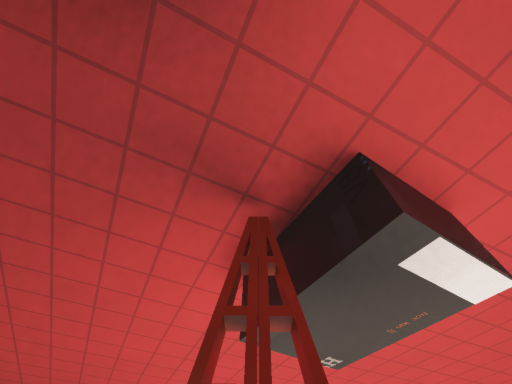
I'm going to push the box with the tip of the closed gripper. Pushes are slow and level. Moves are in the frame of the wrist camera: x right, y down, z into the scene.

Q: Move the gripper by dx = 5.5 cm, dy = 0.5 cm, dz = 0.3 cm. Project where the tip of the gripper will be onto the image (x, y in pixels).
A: (389, 232)

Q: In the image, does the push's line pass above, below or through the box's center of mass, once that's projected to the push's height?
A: Above it

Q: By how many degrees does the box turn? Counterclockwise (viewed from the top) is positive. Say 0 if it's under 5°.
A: -39

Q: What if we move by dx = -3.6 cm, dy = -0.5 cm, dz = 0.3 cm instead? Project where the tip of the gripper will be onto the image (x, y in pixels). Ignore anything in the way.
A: (171, 208)
